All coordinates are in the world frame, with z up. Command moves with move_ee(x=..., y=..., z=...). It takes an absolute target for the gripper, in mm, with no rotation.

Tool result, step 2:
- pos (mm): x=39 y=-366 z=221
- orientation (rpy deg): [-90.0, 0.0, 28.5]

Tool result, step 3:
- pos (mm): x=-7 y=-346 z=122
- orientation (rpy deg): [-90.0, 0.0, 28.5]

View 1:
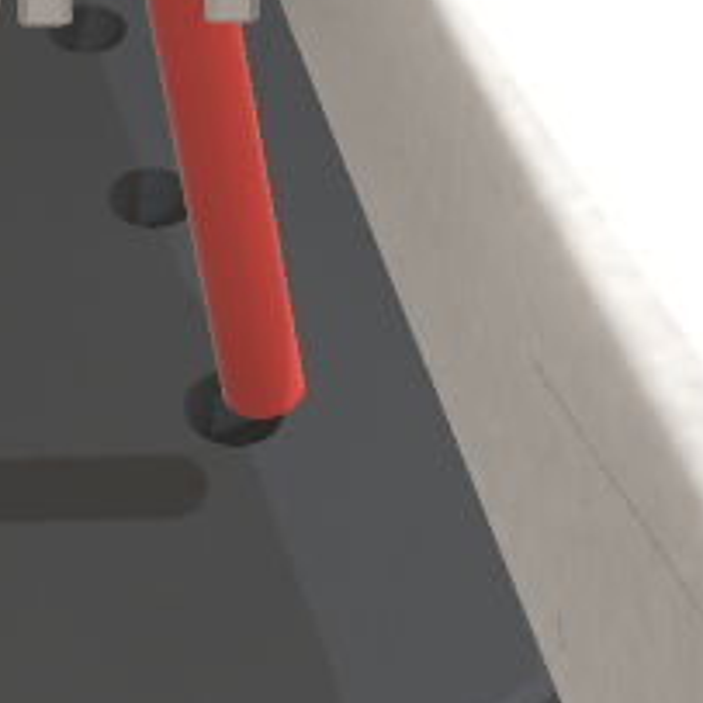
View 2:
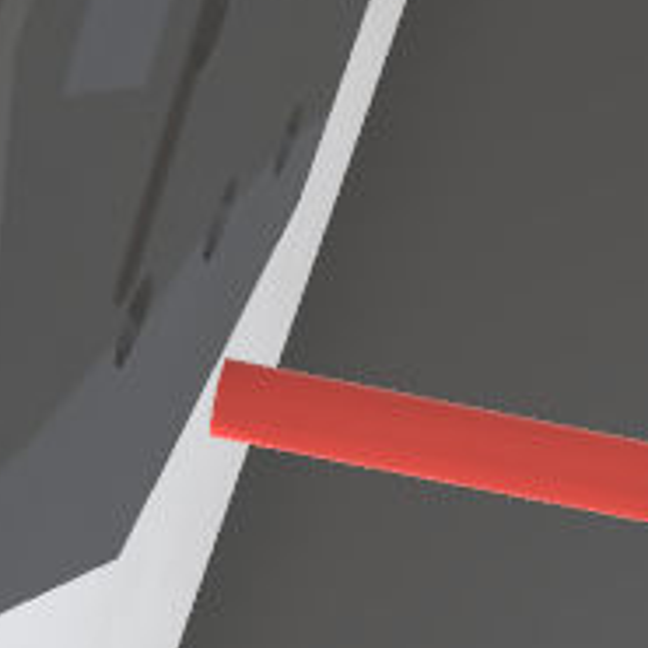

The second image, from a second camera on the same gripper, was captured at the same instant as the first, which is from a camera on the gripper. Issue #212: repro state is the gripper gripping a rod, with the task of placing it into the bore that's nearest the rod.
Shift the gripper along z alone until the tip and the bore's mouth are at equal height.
move_ee(x=-7, y=-346, z=115)
